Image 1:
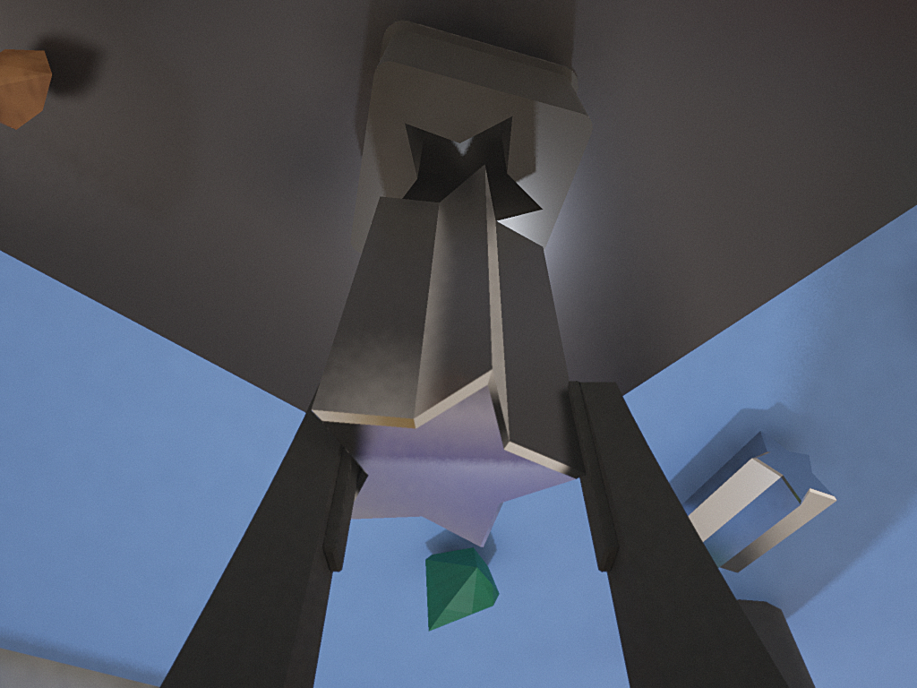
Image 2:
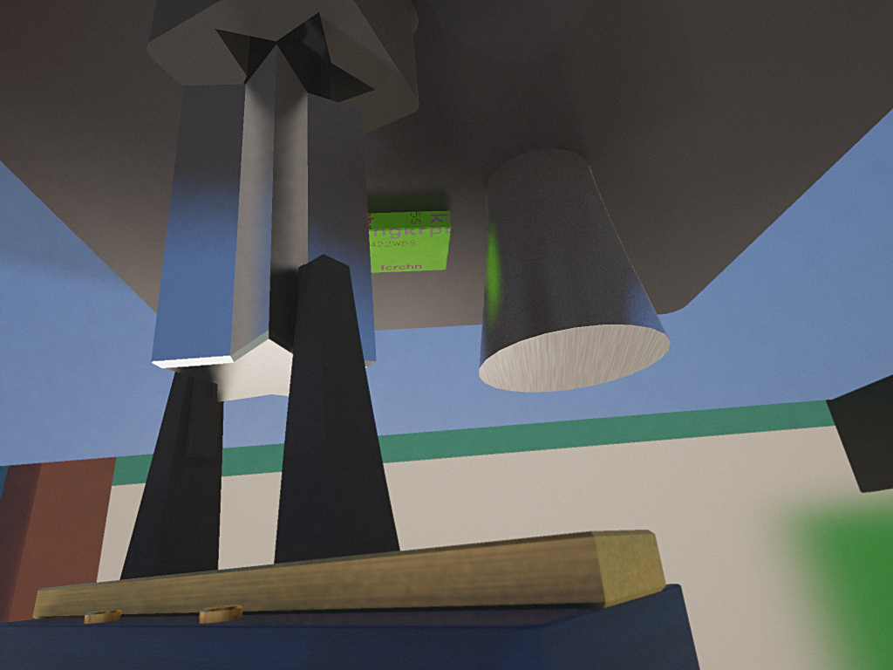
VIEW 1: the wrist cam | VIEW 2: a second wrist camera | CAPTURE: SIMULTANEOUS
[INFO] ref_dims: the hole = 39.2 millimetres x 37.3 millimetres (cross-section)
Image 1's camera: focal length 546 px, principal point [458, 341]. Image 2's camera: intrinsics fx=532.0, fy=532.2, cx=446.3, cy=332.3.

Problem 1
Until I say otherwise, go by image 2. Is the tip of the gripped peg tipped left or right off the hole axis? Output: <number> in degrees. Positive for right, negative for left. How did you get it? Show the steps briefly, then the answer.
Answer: Tip at [277, 116]
50 mm back along its center line: [272, 309]
If it were straight, that would be at [267, 309]
The difference has a component of 5.2 px right
At about 5.4 px/mm, that's 5.2 / 5.4 = 1.0 mm
Its back end leans asin(1.0 / 50) = 1° that way, so its tip points left
Answer: -1
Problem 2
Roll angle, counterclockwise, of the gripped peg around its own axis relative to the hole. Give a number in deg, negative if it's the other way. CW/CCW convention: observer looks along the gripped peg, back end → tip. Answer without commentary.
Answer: 14
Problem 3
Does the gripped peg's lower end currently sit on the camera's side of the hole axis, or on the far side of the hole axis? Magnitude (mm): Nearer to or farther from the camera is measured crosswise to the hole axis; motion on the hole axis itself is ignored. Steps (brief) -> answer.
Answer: Image 2: tip at [277, 116], hole at [293, 80]
Image 1: tip at [455, 244], hole at [462, 189]
Let g be the gap along the axis, d the offset away from image 2's camera, and s the offset to the right in image 2
s ≈ -3.5 mm
In image 2 it looks 8.0 mm out along the axis: 0.67 g + 0.75 d + 0.01 s = 8.0
In image 1 it looks 11.8 mm out along the axis: 0.41 g - 0.52 d - 0.75 s = 11.8
Solving: g = 16.9 mm, d = -4.3 mm
Answer: 4.3 mm to the camera's side
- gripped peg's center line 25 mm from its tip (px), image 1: [451, 308]
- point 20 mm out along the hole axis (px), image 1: [462, 229]
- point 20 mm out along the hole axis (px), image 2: [291, 141]
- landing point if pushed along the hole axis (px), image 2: [280, 63]
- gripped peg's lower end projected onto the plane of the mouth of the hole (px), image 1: [456, 209]
